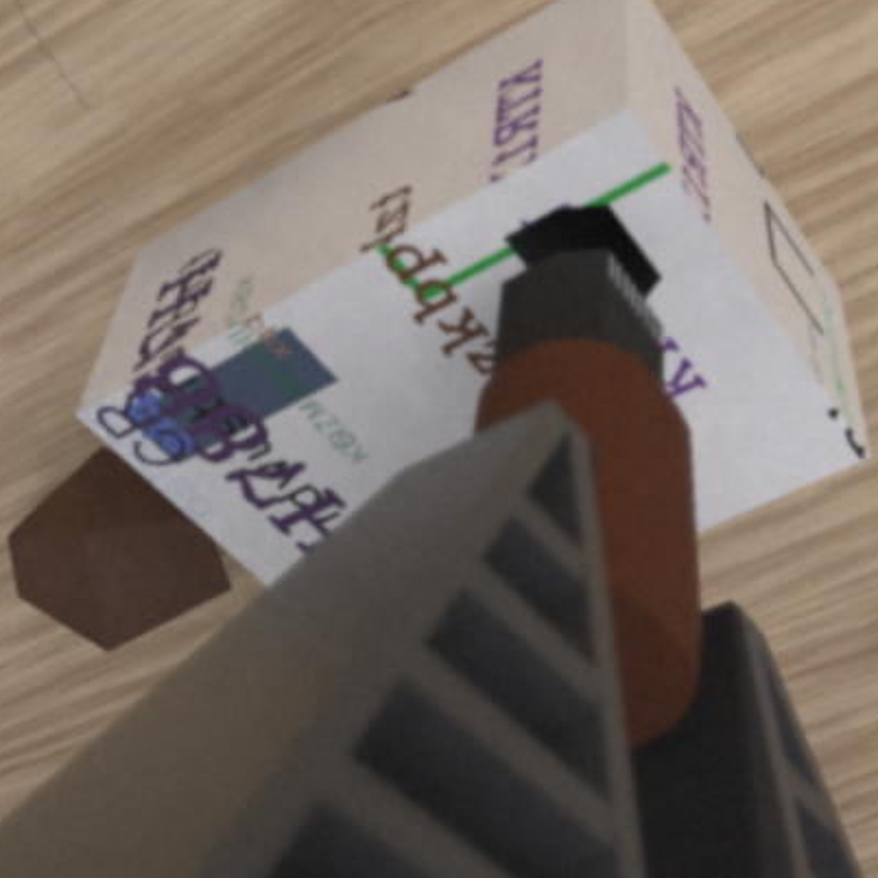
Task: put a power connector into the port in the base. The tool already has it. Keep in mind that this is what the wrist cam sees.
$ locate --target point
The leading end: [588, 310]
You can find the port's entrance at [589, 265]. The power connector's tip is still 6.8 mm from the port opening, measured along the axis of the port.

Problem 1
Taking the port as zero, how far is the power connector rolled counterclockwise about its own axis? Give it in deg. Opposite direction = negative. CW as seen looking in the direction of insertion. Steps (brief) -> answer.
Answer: Across its leading end, its midline runs from [543, 334] to [635, 285]
Matched to the port, that would run from [543, 334] to [635, 285]
So it's rolled about 0°
So: 0
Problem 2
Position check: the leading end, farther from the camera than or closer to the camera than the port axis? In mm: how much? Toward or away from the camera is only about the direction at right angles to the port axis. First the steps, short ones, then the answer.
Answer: Leading end at [588, 310], port at [589, 265]
Gap along the axis ≈ 6.8 mm
Pushed straight in, it lands at [589, 264]
Its miss has a component of 0.8 px closer to the camera
Scale that way ≈ 9.22 px/mm
Offset = 0.8 / 9.22 = 0.1 mm
So: Closer, 0.1 mm
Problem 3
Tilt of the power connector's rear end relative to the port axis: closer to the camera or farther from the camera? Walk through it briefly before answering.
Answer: Leading end at [588, 310]
10 mm back along its center line: [586, 377]
If it were straight, that would be at [588, 384]
The difference has a component of 6.6 px closer to the camera
At about 9.54 px/mm, that's 6.6 / 9.54 = 0.7 mm
Its rear end leans asin(0.7 / 10) = 4° that way, so its leading end points farther from the camera
So: Closer
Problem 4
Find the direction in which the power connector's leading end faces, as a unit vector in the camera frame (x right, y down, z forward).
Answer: [0.02, -0.61, 0.79]
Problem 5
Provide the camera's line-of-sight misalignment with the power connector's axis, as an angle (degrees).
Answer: 33°
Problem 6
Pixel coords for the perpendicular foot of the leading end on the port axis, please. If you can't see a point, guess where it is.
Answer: [588, 311]
